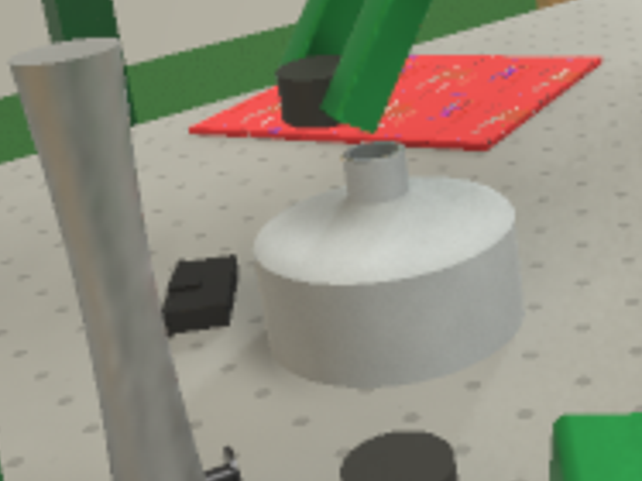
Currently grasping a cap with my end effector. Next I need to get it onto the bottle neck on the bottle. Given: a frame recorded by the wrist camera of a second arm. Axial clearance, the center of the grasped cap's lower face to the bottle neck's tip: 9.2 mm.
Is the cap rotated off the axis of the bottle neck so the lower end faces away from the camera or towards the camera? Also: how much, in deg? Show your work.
If it were straight, the cap would be seen about 74° from end-on
It's seen about 72° from end-on
Its top leans 74 - 72 = 2° towards the camera, so its lower end points away from the camera
Answer: away, 2 deg
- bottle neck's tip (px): (373, 150)
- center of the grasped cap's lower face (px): (325, 114)
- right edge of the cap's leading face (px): (367, 109)
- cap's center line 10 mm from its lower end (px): (320, 75)
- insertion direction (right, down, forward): [0.12, 0.95, 0.27]
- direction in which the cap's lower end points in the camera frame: [0.09, 0.94, 0.32]
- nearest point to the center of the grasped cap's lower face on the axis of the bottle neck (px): (367, 114)
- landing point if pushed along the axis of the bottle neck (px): (330, 150)
